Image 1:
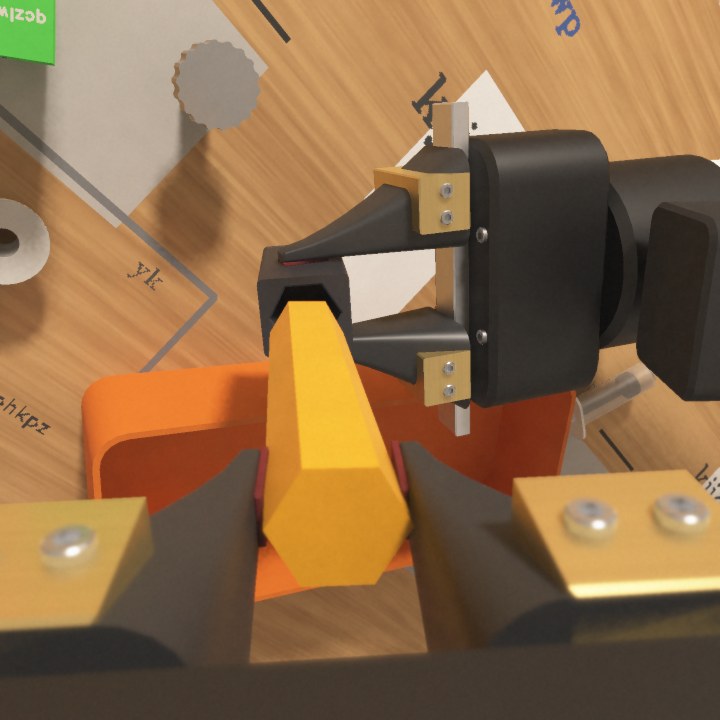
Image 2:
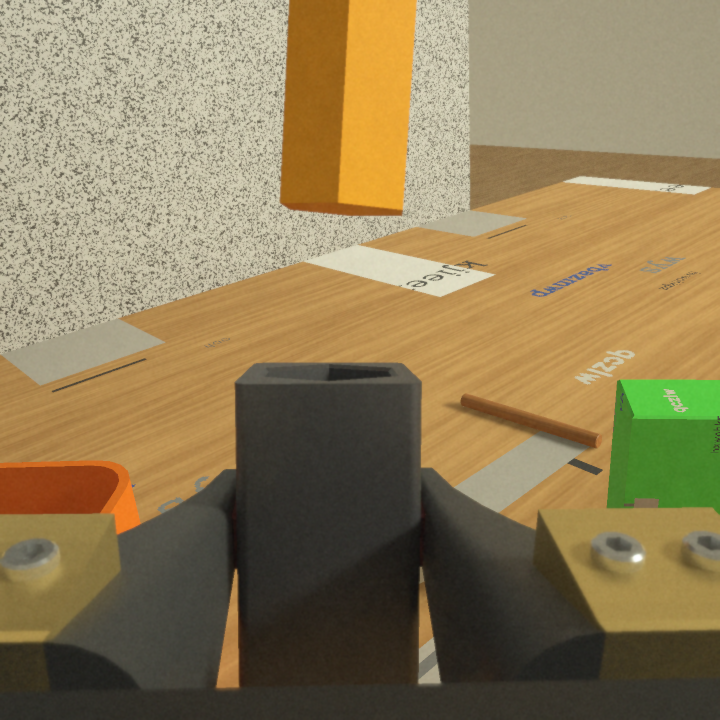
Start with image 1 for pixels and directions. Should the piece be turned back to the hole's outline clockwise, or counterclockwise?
counterclockwise

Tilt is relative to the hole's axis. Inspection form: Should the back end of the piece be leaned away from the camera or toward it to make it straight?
The back end should be leaned 3° away from the camera.

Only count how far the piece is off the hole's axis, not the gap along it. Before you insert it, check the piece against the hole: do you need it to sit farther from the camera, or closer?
Farther

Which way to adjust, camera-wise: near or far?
Far.

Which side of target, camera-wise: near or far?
Near.
